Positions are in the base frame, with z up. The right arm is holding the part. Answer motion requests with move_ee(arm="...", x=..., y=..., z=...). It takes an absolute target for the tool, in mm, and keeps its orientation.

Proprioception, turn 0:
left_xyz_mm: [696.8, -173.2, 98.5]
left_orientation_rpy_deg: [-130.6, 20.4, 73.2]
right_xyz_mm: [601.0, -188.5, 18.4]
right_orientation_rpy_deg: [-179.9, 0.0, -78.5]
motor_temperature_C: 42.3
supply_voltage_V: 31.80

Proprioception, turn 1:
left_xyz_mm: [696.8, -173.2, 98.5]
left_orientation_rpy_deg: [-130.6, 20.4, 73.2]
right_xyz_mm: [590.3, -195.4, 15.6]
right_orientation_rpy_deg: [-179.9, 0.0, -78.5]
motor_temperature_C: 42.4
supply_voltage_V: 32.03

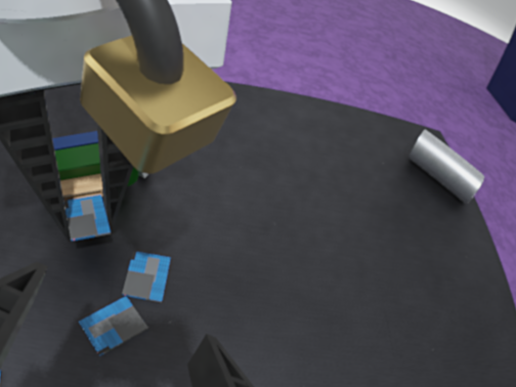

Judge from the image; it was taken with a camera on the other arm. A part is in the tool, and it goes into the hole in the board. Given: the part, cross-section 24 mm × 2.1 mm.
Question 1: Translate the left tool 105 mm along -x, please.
move_ee(arm="left", x=591.8, y=-173.2, z=98.5)
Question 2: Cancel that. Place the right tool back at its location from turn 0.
move_ee(arm="right", x=601.0, y=-188.5, z=18.4)
